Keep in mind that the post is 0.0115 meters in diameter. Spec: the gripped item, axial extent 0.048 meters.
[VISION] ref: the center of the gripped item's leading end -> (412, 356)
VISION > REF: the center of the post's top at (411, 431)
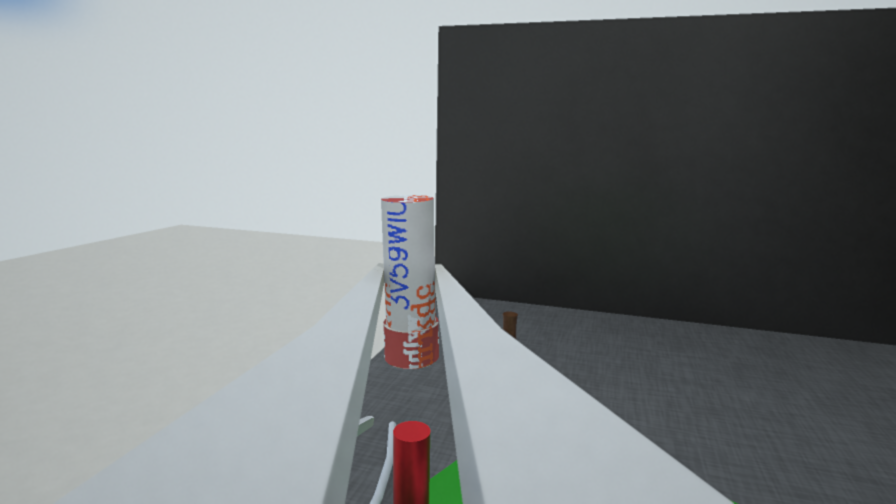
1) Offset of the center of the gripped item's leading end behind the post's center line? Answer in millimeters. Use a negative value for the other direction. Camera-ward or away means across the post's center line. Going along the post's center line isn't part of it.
2
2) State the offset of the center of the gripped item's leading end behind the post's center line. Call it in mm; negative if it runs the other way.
2
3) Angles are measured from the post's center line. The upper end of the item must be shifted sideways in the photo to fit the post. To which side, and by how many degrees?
Right, 2°
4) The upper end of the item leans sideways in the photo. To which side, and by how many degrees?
Left, 2°
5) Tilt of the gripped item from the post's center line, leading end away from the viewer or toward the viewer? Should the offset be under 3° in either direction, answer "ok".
ok
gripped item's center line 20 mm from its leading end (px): (410, 293)
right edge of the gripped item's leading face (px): (439, 355)
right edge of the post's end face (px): (430, 430)
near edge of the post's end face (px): (411, 441)
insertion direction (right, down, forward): [-0.02, 0.97, 0.22]
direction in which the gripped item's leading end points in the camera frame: [0.01, 0.97, 0.25]
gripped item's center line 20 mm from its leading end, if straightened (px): (412, 293)
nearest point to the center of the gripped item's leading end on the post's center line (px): (412, 360)
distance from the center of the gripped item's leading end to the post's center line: 2 mm
